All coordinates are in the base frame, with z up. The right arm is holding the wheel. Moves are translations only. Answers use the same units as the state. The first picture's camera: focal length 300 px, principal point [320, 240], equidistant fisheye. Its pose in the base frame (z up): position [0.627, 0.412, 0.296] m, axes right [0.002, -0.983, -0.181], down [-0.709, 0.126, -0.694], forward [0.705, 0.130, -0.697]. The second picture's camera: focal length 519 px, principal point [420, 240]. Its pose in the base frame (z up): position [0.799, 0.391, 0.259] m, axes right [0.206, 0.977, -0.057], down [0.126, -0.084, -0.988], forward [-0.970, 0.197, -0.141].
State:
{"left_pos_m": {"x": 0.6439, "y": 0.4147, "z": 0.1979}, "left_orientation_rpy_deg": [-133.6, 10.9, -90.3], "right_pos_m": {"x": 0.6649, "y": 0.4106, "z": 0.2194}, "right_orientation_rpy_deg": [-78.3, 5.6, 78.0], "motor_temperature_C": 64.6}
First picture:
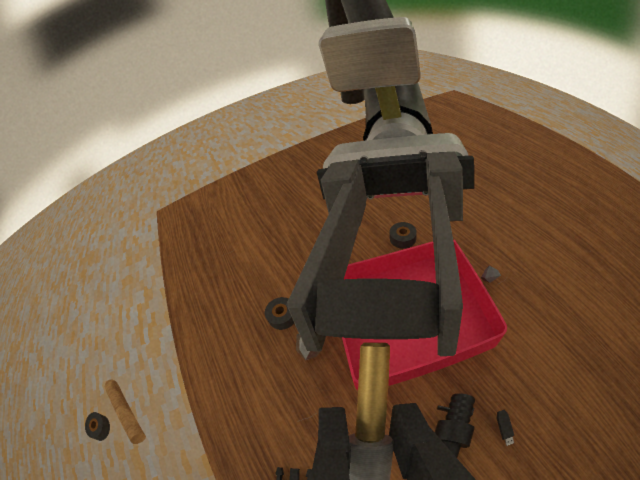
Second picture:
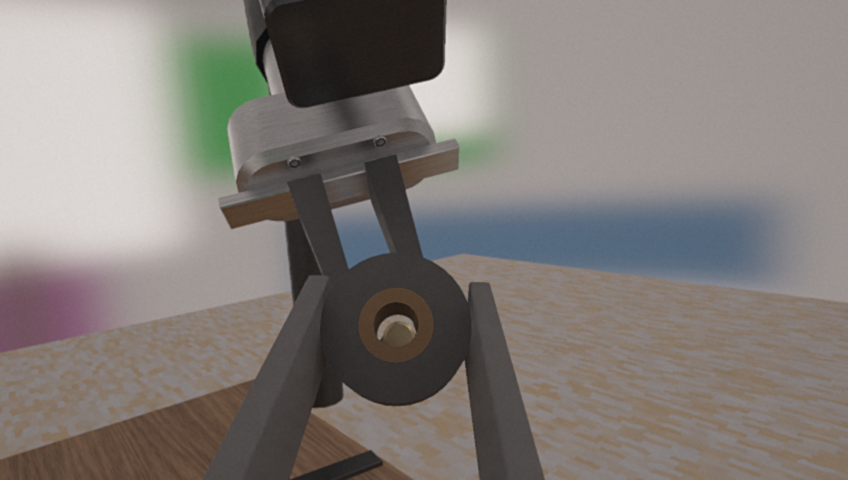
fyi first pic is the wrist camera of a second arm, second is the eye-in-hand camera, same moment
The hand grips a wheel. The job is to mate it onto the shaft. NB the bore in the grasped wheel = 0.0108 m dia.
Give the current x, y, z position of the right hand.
{"x": 0.6649, "y": 0.4106, "z": 0.2194}
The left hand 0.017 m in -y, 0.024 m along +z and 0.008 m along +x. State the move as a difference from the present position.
{"x": 0.0080, "y": -0.0170, "z": 0.0240}
